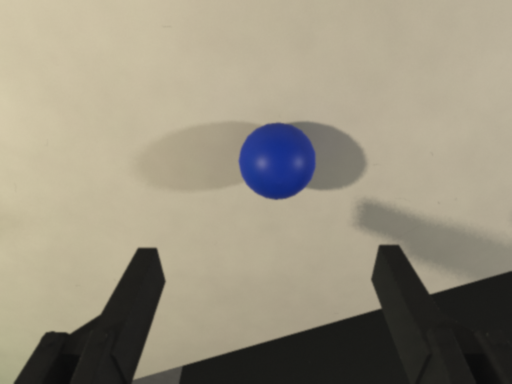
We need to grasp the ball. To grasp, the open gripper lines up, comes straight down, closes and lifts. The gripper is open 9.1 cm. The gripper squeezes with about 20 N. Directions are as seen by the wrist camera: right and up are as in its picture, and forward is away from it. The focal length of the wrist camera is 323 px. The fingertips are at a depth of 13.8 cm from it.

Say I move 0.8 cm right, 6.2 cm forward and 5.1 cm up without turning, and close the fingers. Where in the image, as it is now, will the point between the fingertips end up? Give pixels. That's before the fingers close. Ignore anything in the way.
(277, 159)

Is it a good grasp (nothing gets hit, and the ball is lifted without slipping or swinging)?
Yes.
